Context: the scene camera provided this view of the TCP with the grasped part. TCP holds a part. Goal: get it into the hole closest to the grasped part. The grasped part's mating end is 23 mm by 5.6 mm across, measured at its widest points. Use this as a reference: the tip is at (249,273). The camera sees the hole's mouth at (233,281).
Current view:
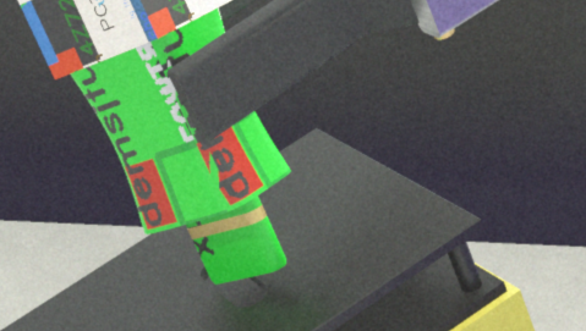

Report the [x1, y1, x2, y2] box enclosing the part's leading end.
[211, 261, 289, 285]

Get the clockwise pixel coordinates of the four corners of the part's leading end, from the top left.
(211,285), (224,275), (289,261), (276,271)

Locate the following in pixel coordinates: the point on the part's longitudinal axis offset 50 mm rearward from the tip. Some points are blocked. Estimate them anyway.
(160,78)

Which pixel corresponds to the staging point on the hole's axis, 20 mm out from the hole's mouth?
(201,215)

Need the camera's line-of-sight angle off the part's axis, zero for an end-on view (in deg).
78 deg

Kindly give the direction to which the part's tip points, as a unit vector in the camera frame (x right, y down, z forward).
[0.41, 0.89, 0.17]

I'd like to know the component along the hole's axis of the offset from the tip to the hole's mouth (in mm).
3 mm

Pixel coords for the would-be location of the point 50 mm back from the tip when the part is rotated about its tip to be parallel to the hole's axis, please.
(166,97)

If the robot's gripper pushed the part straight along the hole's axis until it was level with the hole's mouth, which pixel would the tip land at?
(254,283)

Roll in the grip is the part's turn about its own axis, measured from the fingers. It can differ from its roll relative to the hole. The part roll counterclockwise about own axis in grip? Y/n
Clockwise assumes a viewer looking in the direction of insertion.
yes

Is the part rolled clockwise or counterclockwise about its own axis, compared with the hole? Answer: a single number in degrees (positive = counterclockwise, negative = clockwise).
+30

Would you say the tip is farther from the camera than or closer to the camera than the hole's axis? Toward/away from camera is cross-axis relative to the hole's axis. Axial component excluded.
closer

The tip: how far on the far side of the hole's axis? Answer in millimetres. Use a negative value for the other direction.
-5

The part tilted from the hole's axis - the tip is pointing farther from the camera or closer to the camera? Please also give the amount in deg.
closer, 20 deg

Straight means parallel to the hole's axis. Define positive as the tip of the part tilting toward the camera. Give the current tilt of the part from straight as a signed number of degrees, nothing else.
20

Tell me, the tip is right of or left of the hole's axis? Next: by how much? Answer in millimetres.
right, 4 mm

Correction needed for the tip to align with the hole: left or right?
left
